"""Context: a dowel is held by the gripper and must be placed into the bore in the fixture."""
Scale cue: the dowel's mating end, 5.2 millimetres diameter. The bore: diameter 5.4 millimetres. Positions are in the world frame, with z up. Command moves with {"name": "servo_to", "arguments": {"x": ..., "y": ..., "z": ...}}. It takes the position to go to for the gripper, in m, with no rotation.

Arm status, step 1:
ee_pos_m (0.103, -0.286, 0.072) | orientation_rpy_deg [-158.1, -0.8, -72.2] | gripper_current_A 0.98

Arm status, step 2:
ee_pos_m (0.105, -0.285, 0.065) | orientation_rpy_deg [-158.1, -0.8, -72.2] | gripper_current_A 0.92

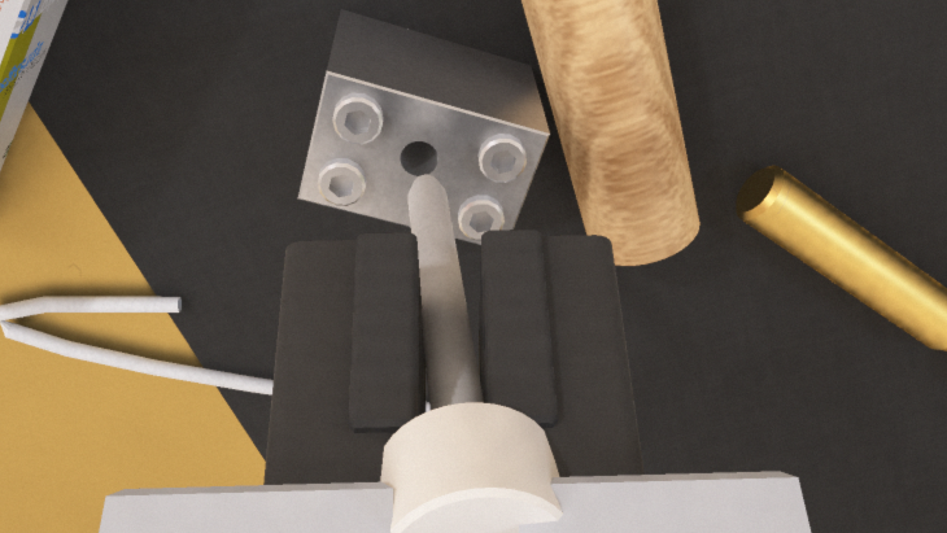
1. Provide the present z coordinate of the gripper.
0.065 m
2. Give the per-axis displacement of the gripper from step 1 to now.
(0.002, 0.001, -0.007)
